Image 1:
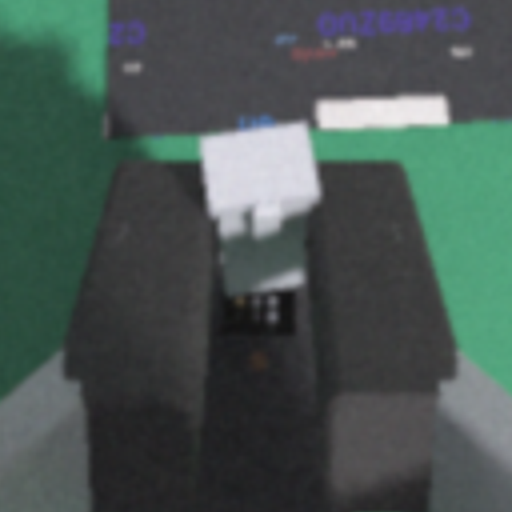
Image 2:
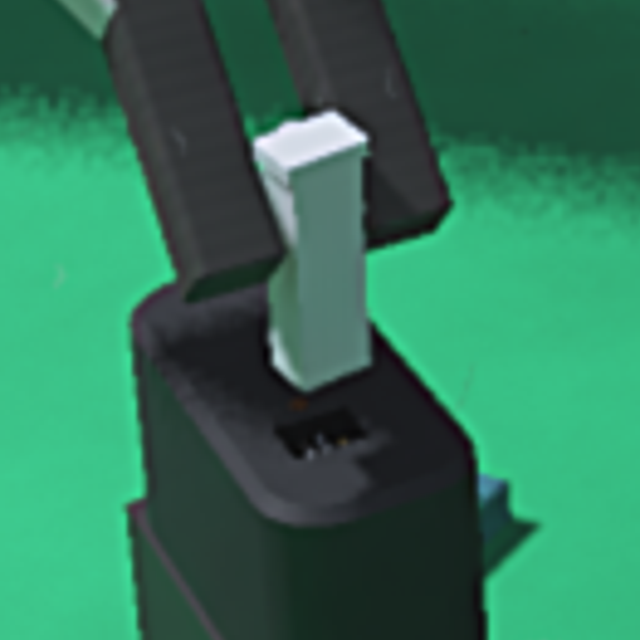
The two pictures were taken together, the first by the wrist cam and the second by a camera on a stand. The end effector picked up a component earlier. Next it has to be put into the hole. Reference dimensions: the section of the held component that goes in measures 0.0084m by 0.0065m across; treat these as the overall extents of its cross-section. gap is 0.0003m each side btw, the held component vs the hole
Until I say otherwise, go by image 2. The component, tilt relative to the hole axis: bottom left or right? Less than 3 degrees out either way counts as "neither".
neither
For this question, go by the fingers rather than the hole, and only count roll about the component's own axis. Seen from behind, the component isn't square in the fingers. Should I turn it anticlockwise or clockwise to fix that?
clockwise
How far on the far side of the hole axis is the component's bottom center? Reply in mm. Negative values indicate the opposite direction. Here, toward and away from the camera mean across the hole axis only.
-2.6
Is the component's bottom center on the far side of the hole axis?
no
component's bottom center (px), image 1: [260, 262]
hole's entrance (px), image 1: [258, 305]
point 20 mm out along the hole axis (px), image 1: [258, 264]
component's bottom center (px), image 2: [322, 365]
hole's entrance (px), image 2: [320, 433]
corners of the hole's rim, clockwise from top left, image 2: [271, 429], [346, 406], [370, 436], [294, 460]
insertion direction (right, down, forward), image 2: [0.03, 0.94, 0.33]
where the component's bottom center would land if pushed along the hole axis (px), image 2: [328, 445]
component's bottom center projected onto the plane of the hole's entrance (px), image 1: [260, 283]
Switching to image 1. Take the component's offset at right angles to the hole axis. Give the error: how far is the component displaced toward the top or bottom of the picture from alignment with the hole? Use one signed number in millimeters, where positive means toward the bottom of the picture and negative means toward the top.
-2.7 mm
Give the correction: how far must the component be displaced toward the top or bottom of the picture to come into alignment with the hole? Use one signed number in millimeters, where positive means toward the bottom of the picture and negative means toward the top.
+2.7 mm
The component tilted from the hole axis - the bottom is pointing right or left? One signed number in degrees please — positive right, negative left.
0
